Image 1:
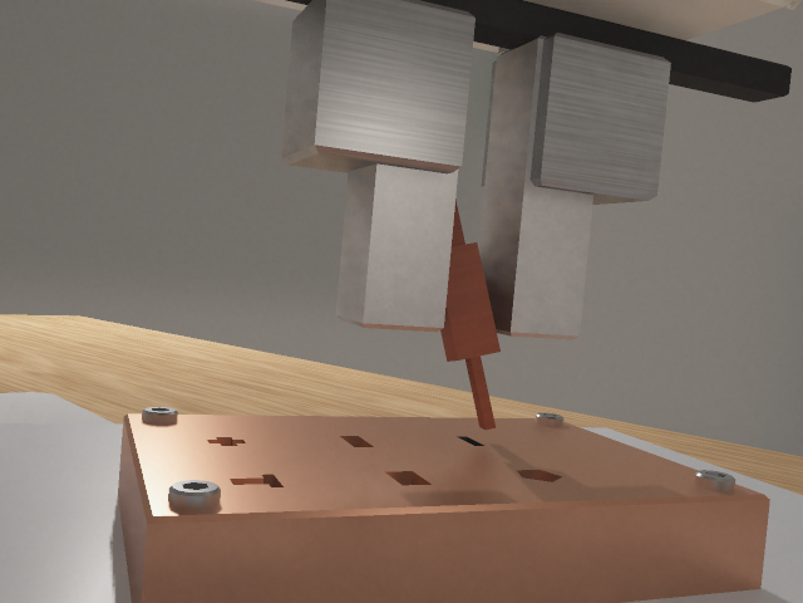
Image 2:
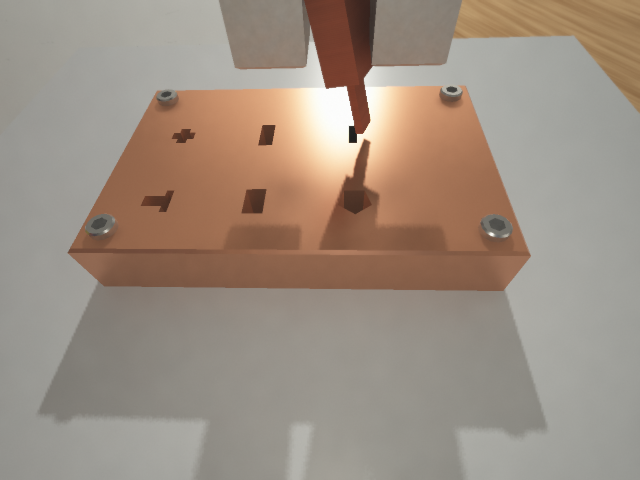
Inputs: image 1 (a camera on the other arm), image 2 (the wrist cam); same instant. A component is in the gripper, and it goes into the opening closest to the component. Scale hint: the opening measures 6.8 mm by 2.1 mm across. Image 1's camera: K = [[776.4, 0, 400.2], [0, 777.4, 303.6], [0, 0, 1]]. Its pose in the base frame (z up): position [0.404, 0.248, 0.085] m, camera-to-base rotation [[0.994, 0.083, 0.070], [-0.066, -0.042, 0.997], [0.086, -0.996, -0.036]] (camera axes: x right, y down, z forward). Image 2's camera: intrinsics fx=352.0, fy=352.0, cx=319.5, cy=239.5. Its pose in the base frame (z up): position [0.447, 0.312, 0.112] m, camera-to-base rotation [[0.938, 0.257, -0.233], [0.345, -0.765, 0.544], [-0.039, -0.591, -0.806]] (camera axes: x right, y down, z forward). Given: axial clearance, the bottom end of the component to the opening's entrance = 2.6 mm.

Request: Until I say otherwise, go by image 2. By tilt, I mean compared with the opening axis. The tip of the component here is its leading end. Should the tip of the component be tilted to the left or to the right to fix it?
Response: The tip should be tilted to the left.

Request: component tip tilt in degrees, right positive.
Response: 14

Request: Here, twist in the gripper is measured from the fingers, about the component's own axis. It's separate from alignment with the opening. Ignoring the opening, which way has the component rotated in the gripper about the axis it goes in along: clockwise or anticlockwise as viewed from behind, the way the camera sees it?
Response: clockwise

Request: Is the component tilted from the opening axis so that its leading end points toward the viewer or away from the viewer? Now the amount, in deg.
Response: 11° toward

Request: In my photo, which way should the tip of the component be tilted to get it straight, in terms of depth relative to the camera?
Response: Away from the camera

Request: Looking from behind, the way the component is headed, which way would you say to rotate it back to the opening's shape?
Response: Counterclockwise.

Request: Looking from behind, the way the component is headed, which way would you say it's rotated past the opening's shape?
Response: Clockwise.

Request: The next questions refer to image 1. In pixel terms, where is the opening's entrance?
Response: (470, 441)

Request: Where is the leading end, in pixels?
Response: (487, 427)

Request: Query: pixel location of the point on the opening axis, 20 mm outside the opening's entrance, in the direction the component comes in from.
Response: (480, 327)

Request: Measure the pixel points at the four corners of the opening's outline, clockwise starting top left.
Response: (456, 436), (467, 436), (485, 445), (474, 445)

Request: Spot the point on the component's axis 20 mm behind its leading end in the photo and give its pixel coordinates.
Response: (463, 315)

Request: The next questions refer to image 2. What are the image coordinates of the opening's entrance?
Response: (352, 133)

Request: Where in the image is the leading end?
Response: (363, 127)

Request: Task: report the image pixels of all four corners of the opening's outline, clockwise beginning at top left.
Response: (348, 125), (356, 125), (357, 142), (348, 142)

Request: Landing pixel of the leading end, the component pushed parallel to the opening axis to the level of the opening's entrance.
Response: (363, 136)

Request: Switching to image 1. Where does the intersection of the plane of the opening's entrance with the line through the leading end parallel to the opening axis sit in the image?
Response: (486, 442)

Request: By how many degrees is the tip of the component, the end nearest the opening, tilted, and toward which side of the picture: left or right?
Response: 17° to the right
